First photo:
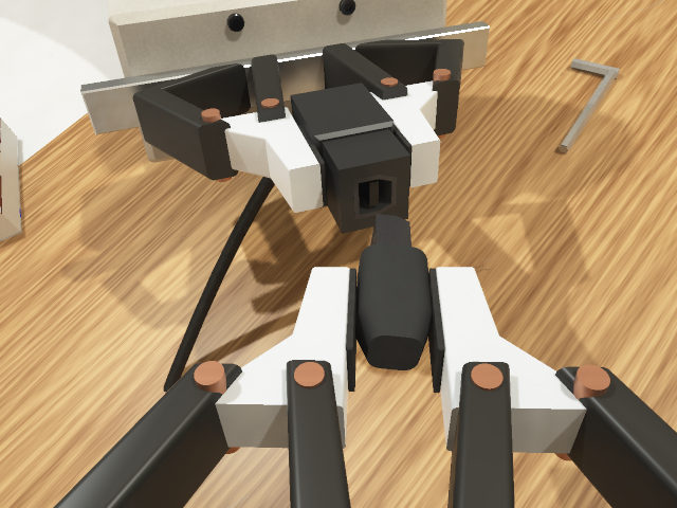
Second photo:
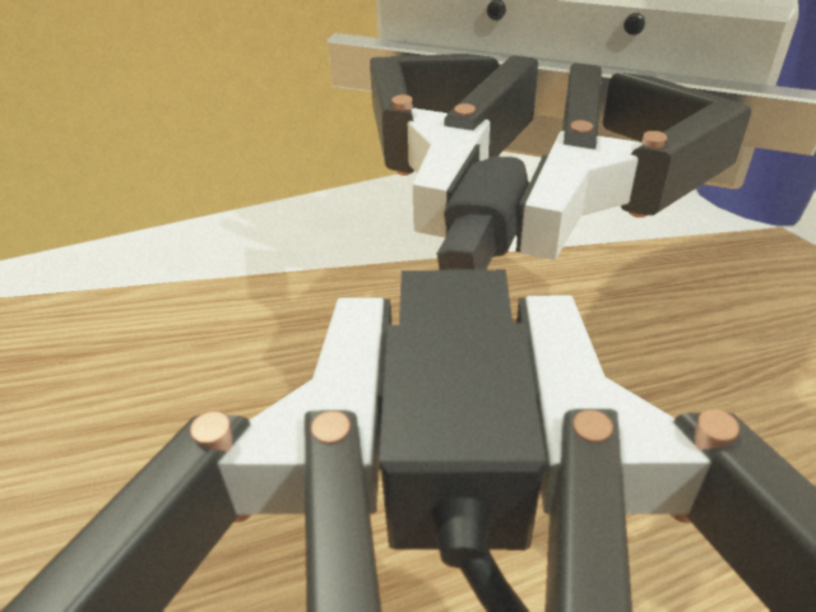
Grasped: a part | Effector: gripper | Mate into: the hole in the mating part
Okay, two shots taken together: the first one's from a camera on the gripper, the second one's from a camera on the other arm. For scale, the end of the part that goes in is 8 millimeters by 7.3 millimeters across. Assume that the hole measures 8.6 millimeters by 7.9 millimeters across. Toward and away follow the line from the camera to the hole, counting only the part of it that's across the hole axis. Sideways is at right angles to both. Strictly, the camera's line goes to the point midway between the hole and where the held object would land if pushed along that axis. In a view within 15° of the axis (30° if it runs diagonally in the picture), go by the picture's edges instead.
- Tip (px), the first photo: (390, 229)
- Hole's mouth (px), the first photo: (375, 195)
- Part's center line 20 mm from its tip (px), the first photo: (392, 296)
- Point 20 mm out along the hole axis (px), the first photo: (409, 248)
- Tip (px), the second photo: (456, 268)
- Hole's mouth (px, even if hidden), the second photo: (452, 309)
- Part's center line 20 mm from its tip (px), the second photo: (488, 208)
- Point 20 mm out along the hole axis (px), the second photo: (450, 237)
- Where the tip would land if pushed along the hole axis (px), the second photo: (458, 313)
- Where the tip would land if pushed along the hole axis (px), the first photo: (371, 199)
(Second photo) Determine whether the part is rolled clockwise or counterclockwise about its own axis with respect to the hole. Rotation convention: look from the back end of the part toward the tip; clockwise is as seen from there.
Clockwise
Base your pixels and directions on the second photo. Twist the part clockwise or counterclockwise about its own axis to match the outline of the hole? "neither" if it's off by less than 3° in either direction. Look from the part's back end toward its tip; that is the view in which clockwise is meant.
Counterclockwise
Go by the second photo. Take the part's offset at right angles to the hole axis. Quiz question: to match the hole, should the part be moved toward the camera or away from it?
Toward it
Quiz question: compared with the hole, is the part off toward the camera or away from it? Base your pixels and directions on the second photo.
Away from it
